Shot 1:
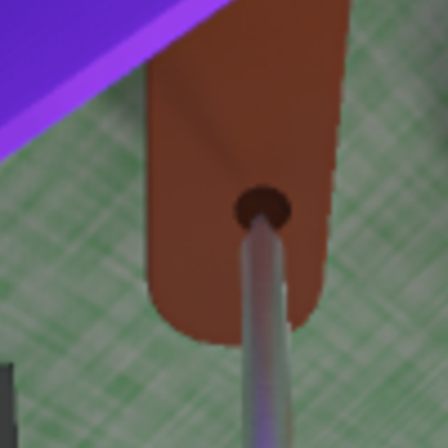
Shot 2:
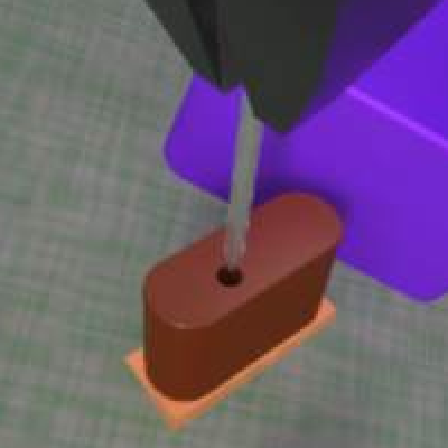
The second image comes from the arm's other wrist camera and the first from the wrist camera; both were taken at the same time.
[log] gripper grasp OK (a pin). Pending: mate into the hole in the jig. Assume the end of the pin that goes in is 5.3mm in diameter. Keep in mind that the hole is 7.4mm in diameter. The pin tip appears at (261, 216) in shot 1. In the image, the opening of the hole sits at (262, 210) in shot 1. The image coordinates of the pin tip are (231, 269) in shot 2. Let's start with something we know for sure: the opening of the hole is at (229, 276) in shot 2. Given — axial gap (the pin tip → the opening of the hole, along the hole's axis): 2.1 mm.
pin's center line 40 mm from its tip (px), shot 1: (267, 425)
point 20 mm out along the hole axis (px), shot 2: (236, 227)
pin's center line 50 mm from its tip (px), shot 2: (251, 127)
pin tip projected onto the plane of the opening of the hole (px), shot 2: (230, 274)
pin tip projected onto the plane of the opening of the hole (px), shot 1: (260, 207)

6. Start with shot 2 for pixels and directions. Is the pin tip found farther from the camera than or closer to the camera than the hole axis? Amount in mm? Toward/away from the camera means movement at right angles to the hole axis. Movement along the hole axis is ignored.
farther, 0.5 mm
